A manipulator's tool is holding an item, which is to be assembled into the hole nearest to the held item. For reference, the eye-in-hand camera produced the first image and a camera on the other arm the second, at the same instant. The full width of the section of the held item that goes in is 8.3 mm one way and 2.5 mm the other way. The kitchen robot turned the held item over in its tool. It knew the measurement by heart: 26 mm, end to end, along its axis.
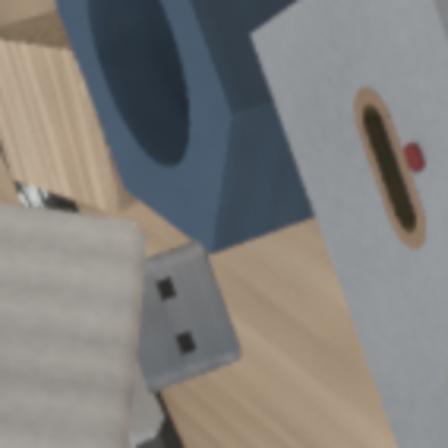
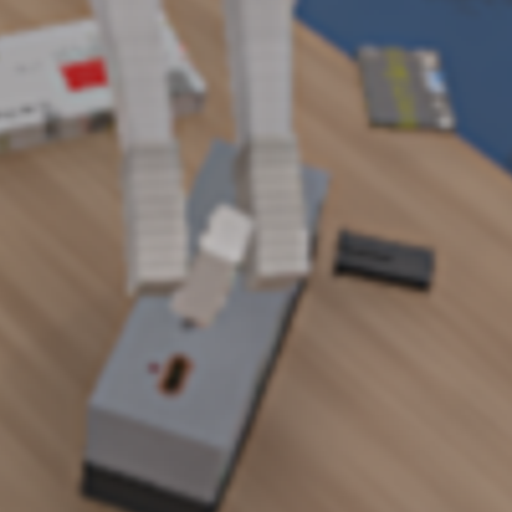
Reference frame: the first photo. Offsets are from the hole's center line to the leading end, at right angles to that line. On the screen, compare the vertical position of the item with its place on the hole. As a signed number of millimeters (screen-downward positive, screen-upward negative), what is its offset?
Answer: +4 mm
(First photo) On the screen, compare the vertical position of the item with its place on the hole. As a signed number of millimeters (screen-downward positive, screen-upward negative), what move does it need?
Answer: -4 mm
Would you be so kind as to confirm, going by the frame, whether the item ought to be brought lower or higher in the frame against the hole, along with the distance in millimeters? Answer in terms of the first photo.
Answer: Higher, 4 mm
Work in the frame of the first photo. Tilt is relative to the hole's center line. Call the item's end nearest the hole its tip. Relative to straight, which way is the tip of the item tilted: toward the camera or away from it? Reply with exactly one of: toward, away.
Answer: toward
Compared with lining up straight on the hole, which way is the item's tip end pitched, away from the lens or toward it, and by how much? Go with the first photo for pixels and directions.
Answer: Toward the lens, 10°
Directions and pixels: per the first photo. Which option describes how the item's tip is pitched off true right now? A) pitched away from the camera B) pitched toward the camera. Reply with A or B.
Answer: B
